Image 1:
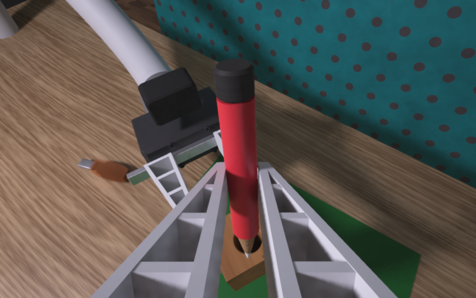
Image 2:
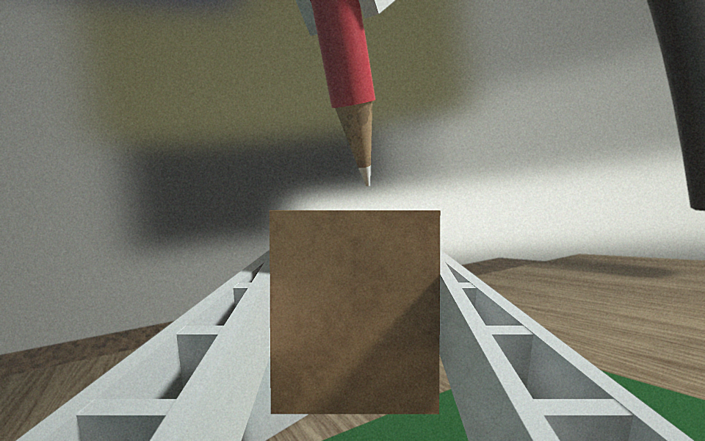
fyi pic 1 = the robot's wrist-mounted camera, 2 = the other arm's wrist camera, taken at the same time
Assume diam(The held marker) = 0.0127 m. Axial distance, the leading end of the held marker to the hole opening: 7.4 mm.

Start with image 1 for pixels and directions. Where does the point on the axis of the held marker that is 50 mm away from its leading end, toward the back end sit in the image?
(243, 190)
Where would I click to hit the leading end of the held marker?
(248, 257)
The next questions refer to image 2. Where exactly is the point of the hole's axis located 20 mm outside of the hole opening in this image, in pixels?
(350, 138)
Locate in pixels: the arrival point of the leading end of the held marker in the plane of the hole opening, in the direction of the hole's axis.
(367, 210)
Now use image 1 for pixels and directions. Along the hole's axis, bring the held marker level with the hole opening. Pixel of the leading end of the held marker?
(249, 259)
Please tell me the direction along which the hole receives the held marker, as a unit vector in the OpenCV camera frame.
[0.09, 0.53, 0.84]
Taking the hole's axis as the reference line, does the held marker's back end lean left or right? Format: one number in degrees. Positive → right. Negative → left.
1
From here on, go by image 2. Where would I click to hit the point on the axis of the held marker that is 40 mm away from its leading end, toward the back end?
(343, 45)
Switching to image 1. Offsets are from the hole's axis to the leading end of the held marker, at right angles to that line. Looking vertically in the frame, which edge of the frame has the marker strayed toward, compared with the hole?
The bottom edge
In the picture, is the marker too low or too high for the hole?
It's too low in the picture.
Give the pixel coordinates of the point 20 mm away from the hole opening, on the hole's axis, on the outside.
(245, 228)
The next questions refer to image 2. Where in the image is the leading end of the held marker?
(367, 185)
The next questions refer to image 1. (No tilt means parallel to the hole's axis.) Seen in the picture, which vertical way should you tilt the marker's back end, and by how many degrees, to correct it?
Down, 20°
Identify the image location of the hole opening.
(248, 238)
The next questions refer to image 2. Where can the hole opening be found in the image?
(350, 210)
